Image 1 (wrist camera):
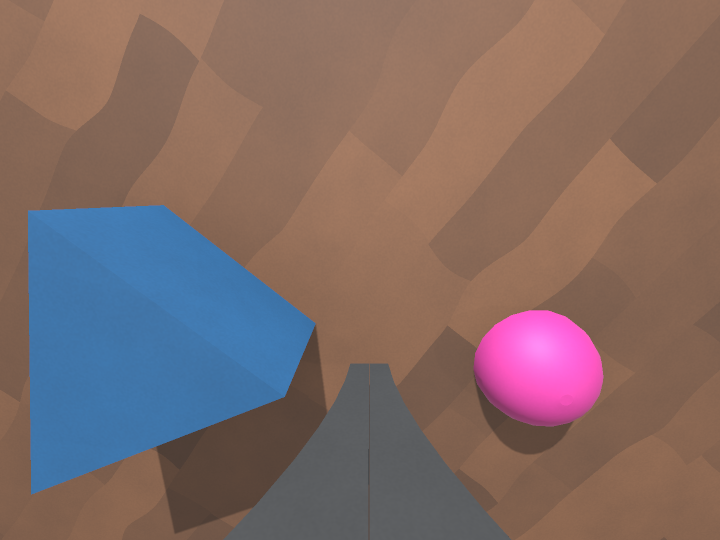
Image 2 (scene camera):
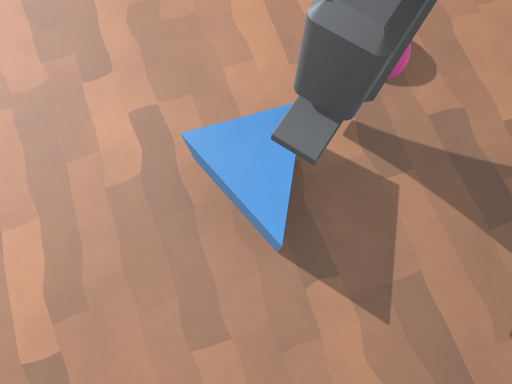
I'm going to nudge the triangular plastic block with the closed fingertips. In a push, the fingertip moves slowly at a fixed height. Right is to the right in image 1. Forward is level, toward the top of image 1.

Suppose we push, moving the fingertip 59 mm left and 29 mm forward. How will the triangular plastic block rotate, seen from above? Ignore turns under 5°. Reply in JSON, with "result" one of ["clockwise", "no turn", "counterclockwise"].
{"result": "counterclockwise"}

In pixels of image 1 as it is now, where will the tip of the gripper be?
(198, 298)

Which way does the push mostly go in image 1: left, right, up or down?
left

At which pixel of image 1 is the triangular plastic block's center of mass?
(171, 338)

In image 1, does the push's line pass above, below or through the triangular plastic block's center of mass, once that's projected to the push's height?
Above it
